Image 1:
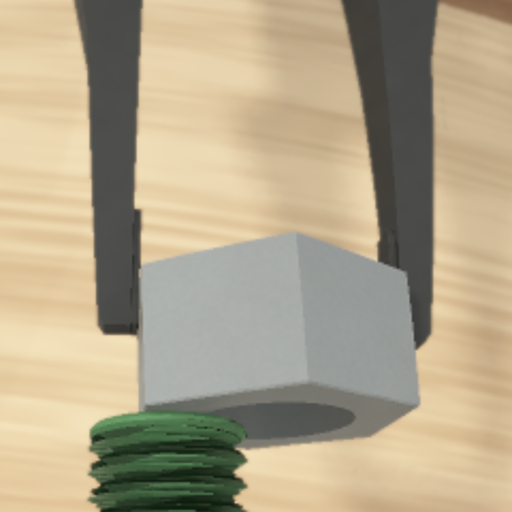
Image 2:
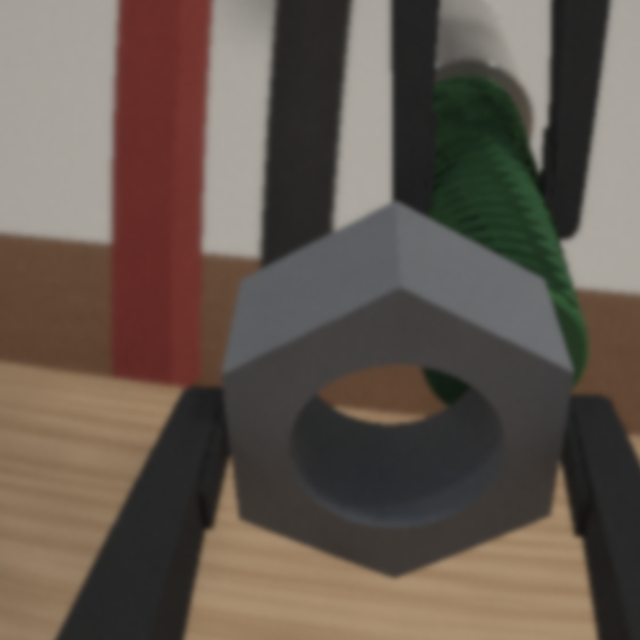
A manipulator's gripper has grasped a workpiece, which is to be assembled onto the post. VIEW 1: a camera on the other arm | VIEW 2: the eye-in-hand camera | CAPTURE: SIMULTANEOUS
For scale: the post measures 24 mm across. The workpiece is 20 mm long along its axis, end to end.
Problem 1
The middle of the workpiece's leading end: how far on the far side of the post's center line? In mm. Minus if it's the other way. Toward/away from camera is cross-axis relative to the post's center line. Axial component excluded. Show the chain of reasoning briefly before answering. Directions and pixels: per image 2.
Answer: Image 2: leading end at x=392, y=350, post at x=505, y=359
Image 1: leading end at x=272, y=422, post at x=167, y=428
Let g be the gap along the axis, d the offset away from image 2's camera, and s the offset to the right in image 2
s ≈ -15.1 mm
In image 2 it looks -3.5 mm out along the axis: 0.59 g + 0.8 d + 0.08 s = -3.5
In image 1 it looks 1.0 mm out along the axis: 0.98 g - 0.21 d + 0.04 s = 1.0
Solving: g = 0.9 mm, d = -3.5 mm
Answer: -3.5

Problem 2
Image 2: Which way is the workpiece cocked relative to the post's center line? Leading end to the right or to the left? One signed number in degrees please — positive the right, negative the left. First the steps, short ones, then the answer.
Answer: Leading end at x=392, y=350
20 mm back along its center line: x=397, y=450
If it were straight, that would be at x=390, y=449
The difference has a component of 6.1 px to the right
At about 8.68 px/mm, that's 6.1 / 8.68 = 0.7 mm
Its back end leans asin(0.7 / 20) = 2° that way, so its leading end points to the left
Answer: -2
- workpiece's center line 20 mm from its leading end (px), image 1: x=264, y=297
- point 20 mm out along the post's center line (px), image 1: x=168, y=302
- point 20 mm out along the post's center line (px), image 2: x=521, y=457
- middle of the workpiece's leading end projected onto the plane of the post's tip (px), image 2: x=392, y=347
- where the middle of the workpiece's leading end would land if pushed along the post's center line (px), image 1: x=272, y=428

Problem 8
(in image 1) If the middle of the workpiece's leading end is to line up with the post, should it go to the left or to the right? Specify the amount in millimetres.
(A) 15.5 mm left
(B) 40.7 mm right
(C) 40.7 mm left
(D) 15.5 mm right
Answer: A

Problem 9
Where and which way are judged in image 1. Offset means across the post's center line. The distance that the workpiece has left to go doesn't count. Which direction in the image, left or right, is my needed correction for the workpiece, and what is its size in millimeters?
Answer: Left, 15.5 mm
